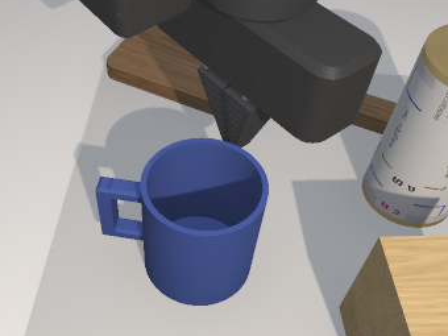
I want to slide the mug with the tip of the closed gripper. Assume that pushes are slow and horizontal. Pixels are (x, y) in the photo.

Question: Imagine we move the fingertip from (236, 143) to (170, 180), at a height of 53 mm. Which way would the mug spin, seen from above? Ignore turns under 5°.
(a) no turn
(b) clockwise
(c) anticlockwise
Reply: c
